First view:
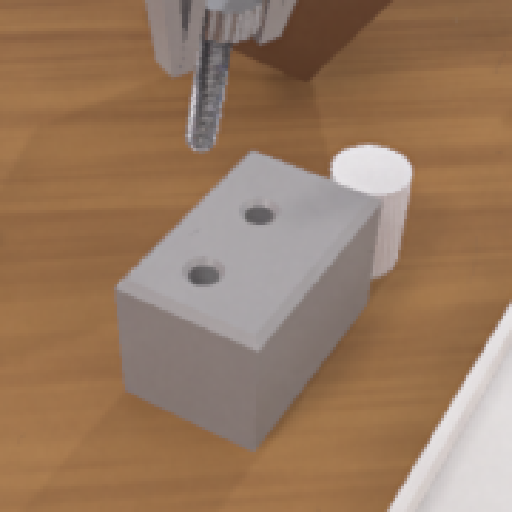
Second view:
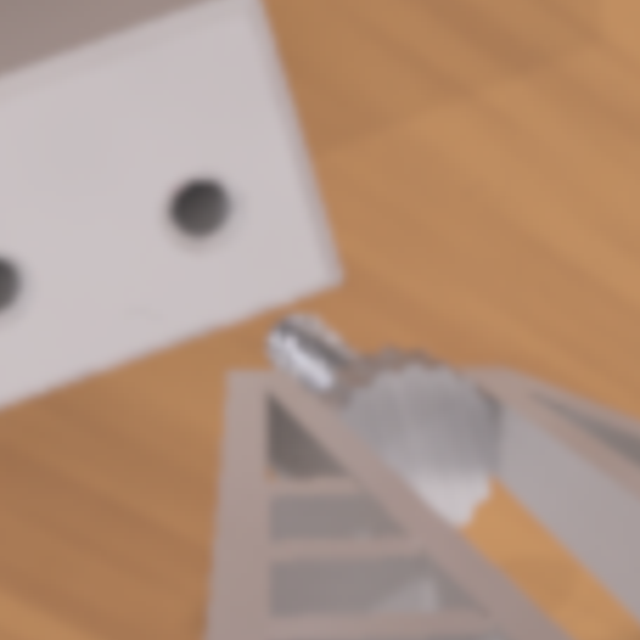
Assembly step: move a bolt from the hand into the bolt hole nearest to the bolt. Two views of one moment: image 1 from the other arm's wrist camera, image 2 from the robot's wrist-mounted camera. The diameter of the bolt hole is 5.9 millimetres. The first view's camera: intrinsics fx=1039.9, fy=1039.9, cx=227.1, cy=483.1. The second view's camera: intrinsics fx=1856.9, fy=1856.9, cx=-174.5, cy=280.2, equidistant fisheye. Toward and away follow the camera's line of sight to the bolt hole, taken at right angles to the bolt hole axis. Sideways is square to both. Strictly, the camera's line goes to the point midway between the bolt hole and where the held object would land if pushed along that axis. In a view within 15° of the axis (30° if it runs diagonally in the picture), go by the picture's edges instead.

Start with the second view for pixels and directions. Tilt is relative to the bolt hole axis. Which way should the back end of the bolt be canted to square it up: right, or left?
It should be canted left.

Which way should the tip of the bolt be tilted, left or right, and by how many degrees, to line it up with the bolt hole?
Right, 5.7 degrees

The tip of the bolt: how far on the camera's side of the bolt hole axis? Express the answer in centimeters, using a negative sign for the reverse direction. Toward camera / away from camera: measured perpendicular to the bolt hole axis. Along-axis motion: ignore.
0.0

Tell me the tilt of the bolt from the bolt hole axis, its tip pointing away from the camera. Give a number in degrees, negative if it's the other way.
10.7

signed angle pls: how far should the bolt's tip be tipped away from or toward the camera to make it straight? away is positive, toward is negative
-10.7°
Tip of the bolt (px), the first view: [200, 141]
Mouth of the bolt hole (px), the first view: [203, 271]
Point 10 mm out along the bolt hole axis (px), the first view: [202, 228]
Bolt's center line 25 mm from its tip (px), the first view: [221, 9]
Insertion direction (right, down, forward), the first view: [-0.01, 0.60, 0.80]
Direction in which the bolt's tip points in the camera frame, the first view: [-0.14, 0.46, 0.88]
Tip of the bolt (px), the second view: [296, 343]
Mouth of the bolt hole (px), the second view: [203, 213]
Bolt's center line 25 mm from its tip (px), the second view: [393, 438]
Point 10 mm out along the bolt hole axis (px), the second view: [227, 257]
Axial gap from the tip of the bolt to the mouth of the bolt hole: 2.9 cm
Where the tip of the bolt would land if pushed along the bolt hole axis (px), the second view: [216, 201]
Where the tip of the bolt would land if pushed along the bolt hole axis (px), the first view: [202, 276]
